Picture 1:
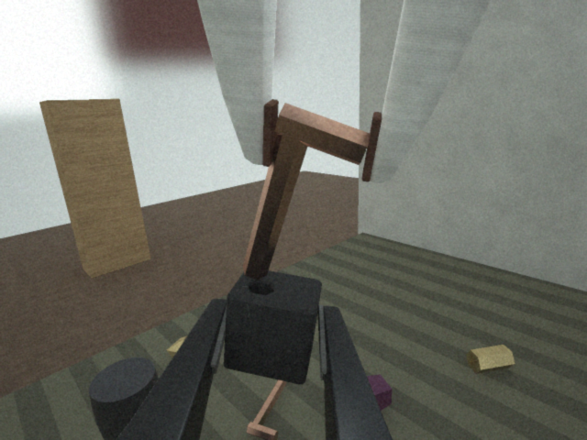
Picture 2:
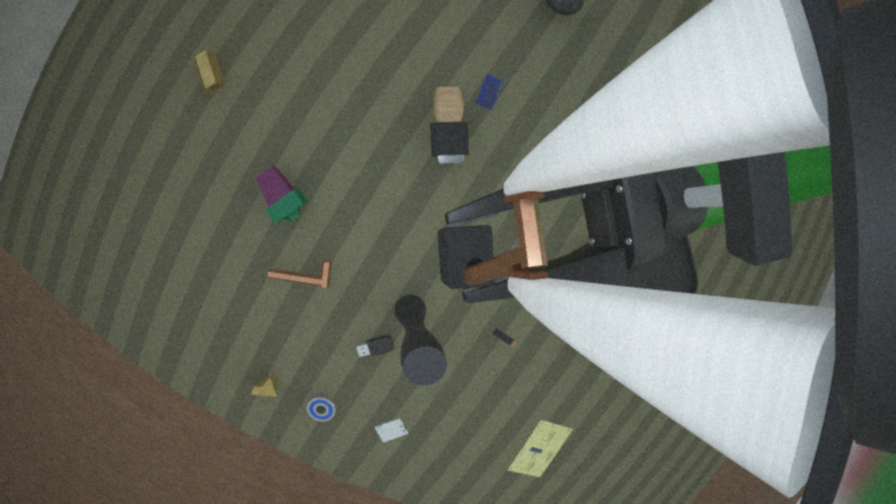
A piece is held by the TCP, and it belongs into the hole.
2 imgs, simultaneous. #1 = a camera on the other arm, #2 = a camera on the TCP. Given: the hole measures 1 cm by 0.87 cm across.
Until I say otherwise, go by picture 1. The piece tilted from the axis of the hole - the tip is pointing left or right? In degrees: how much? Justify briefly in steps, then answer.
Tip at [254, 271]
50 mm back along its center line: [288, 154]
If it were straight, that would be at [265, 138]
The difference has a component of 23.7 px right
At about 3.16 px/mm, that's 23.7 / 3.16 = 7.5 mm
Its back end leans asin(7.5 / 50) = 9° that way, so its tip points left
Final answer: left, 9°
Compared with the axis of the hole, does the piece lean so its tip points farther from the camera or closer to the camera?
farther
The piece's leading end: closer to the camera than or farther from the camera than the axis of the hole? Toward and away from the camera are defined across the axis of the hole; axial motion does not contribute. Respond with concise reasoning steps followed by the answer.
Picture 1: tip at [254, 271], hole at [261, 287]
Picture 2: tip at [469, 276], hole at [475, 267]
Let g be the gap along the axis, d the offset away from picture 1's camera, and s the offset to the right in picture 1
s ≈ -3.1 mm
In picture 1 it looks 5.5 mm out along the axis: 0.87 g + 0.5 d + 0.01 s = 5.5
In picture 2 it looks -1.4 mm out along the axis: 0.22 g - 0.8 d - 0.56 s = -1.4
Solving: g = 3.5 mm, d = 4.9 mm
Final answer: farther
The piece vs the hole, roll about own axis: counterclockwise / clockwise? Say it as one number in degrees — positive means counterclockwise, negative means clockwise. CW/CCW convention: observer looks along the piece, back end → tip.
-1
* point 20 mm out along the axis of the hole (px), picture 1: [265, 237]
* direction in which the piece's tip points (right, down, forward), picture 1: [-0.27, 0.79, 0.55]
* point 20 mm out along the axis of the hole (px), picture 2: [485, 270]
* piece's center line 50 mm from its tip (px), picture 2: [520, 258]
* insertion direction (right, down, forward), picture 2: [-0.14, -0.03, 0.99]
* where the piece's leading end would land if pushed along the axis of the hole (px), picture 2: [468, 276]
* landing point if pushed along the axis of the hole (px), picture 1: [253, 280]
